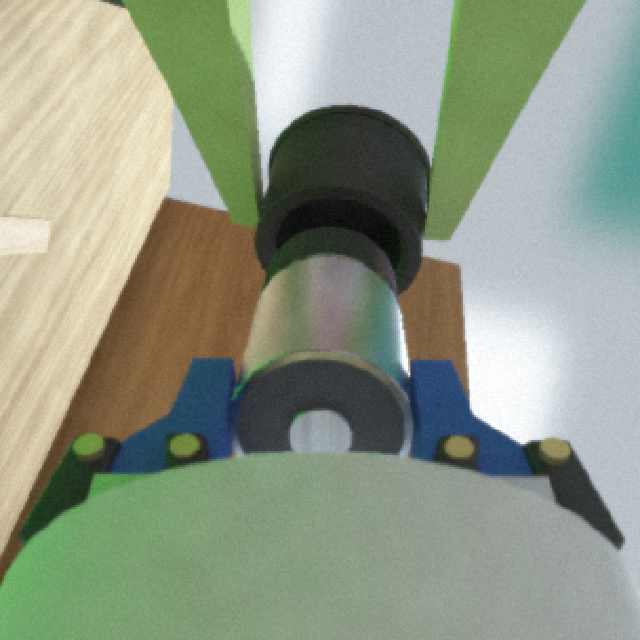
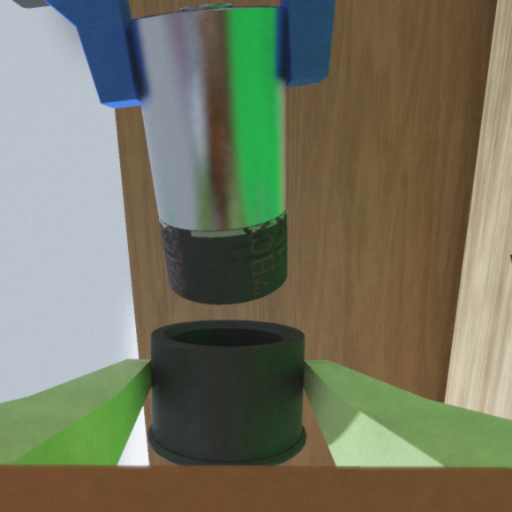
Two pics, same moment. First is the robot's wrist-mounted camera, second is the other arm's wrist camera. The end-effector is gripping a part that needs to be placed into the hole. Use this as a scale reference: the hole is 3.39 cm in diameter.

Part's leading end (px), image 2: (228, 276)

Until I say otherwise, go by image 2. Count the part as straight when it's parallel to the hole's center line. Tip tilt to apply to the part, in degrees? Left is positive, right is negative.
+5°

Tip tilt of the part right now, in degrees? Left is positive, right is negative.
-5°
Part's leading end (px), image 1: (330, 290)
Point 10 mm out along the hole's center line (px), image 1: (333, 281)
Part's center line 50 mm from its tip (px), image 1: (322, 398)
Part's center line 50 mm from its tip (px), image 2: (211, 74)
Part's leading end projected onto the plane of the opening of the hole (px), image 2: (227, 334)
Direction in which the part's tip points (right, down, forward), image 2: [0.07, 0.85, 0.52]
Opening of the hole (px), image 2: (227, 332)

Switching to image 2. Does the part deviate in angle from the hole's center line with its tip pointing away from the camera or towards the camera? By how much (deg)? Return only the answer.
Away, 22°

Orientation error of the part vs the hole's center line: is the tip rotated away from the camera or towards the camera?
Away

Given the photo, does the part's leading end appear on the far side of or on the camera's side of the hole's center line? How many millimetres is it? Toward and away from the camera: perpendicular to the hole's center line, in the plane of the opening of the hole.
Camera's side, 3.7 mm
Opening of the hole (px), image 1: (337, 254)
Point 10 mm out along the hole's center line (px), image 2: (228, 298)
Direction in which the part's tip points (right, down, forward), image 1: [0.03, -0.55, 0.83]
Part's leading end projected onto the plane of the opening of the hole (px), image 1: (337, 244)
